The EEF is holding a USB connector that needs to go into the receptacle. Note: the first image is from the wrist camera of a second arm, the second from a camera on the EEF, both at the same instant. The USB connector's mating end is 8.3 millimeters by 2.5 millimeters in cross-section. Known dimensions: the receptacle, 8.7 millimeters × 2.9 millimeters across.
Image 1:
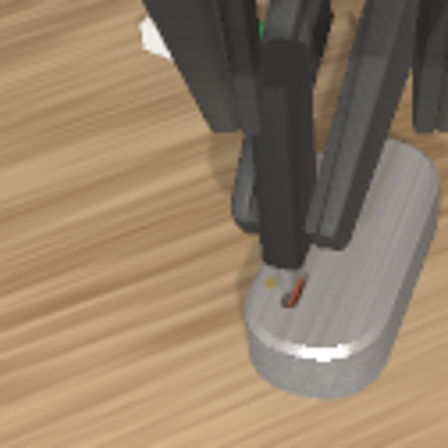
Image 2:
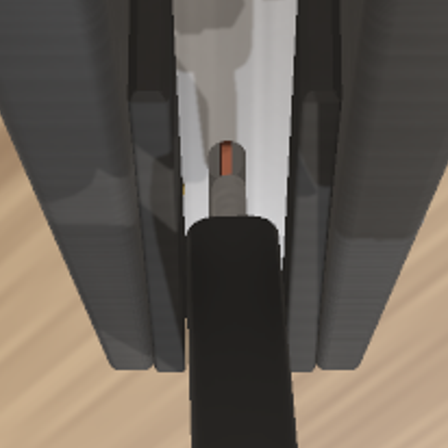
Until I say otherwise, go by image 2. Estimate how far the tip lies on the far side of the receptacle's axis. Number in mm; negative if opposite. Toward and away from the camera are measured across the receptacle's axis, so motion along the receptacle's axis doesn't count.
0
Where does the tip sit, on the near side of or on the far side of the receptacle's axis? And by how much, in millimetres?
0 mm
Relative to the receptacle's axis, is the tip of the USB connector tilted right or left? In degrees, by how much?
0.0°
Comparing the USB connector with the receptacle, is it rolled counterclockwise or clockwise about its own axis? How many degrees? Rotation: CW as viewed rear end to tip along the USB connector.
0.0°
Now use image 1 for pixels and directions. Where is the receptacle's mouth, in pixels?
(294, 289)
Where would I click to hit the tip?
(293, 274)
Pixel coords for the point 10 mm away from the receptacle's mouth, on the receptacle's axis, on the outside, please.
(291, 246)
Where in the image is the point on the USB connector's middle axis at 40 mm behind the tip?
(279, 83)
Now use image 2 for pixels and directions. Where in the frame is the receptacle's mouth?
(227, 186)
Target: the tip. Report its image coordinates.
(228, 216)
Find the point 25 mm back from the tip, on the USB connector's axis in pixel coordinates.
(241, 441)
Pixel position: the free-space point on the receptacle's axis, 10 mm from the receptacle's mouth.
(231, 266)
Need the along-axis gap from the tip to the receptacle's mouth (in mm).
4 mm
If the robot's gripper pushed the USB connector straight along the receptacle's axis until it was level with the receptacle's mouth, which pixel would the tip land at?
(227, 188)
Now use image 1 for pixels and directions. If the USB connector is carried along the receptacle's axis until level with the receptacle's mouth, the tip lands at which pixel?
(294, 289)
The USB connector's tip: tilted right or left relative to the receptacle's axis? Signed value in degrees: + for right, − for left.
0.0
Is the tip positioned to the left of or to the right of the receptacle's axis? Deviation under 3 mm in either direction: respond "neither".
neither
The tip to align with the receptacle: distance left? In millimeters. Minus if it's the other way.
0
